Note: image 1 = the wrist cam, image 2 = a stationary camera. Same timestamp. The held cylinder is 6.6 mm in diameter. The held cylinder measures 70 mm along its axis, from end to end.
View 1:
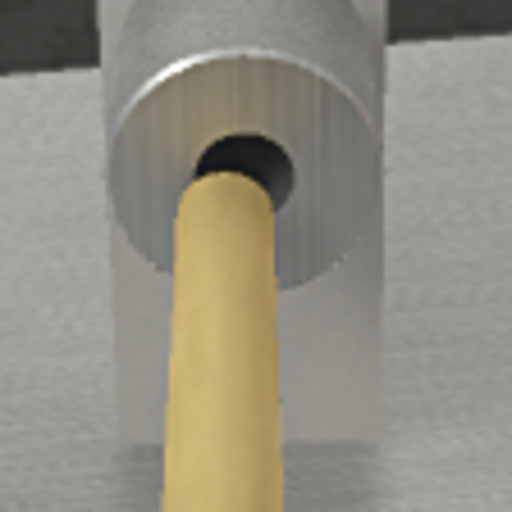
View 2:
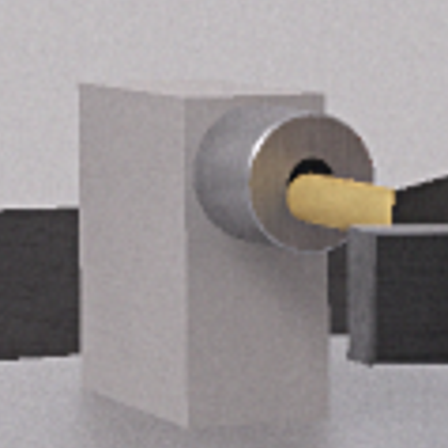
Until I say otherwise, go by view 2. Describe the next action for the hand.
Move the held cylinder 2.1 mm up in the image and 1.0 mm away from the camera. Then slide it straight in.
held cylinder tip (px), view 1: (225, 212)
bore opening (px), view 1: (244, 177)
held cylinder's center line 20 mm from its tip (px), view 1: (224, 369)
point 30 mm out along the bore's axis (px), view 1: (247, 420)
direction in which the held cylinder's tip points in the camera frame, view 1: [0.00, -0.40, 0.92]
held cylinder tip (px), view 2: (308, 197)
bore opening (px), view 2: (311, 183)
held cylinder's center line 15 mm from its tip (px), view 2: (352, 206)
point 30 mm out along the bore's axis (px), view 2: (403, 200)
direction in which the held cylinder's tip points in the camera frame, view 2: [-0.29, 0.02, 0.96]
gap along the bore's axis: 1.8 mm
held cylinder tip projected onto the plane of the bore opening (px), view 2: (302, 196)
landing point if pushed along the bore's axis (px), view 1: (225, 200)

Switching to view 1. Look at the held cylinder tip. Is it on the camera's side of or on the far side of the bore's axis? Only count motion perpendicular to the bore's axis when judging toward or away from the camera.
far side

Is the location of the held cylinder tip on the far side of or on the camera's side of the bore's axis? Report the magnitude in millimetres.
far side, 1.8 mm
